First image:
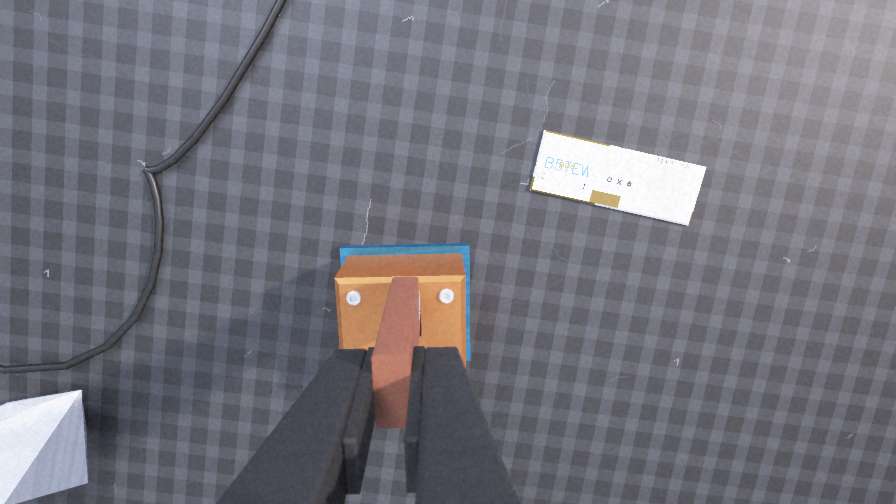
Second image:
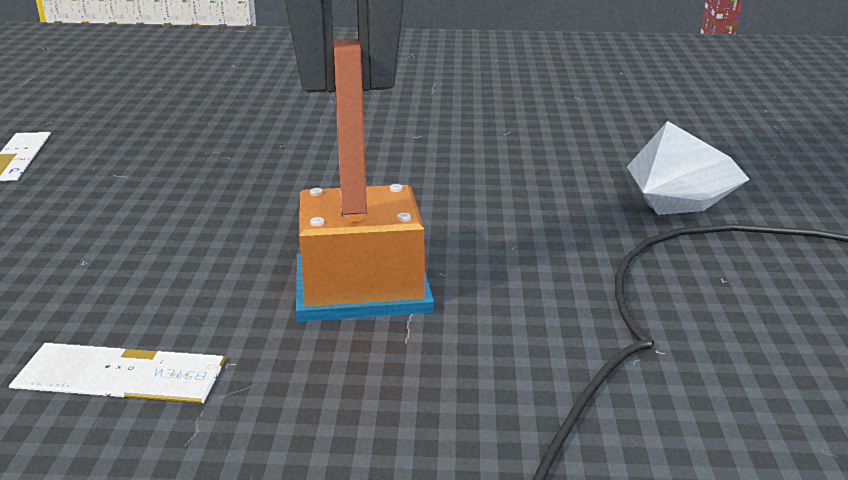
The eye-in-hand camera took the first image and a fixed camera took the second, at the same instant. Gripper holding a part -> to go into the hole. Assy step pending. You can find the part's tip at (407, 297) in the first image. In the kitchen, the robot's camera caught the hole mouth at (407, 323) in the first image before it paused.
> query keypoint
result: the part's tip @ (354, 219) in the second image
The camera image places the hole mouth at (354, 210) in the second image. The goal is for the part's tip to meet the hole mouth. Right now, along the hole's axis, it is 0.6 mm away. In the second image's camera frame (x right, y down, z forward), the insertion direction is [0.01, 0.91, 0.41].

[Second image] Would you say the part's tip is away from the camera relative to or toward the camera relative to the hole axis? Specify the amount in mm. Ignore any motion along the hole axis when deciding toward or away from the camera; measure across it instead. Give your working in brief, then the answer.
The second image: leading end at (354, 219), hole at (354, 210)
The first image: leading end at (407, 297), hole at (407, 323)
Let g be the gap along the axis, d the offset away from the second image's camera, and s the offset to the right in the second image
s ≈ 0.0 mm
In the second image it looks -2.7 mm out along the axis: 0.93 g + 0.38 d = -2.7
In the first image it looks -7.5 mm out along the axis: 0.39 g + 0.91 d + 0.12 s = -7.5
Solving: g = 0.6 mm, d = -8.5 mm
Answer: Toward, 8.5 mm
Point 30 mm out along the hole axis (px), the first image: (400, 373)
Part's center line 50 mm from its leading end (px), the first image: (393, 384)
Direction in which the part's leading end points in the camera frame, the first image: [-0.02, -0.26, 0.97]
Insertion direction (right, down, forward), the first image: [-0.02, -0.26, 0.97]
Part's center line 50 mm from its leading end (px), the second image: (346, 55)
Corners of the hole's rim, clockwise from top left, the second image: (340, 206), (366, 205), (367, 215), (341, 216)
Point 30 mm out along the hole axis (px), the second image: (350, 118)
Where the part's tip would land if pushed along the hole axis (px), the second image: (354, 221)
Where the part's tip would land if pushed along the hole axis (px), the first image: (407, 296)
